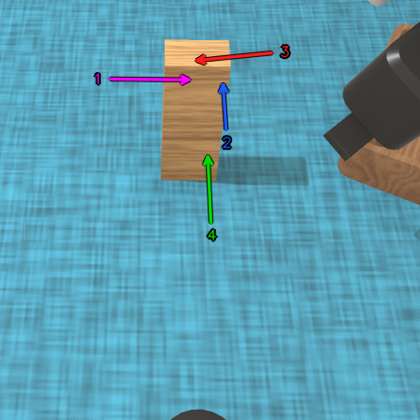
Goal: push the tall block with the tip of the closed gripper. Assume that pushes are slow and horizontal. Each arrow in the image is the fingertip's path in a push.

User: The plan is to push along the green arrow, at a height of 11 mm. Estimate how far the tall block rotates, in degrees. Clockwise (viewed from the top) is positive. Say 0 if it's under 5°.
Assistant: -40
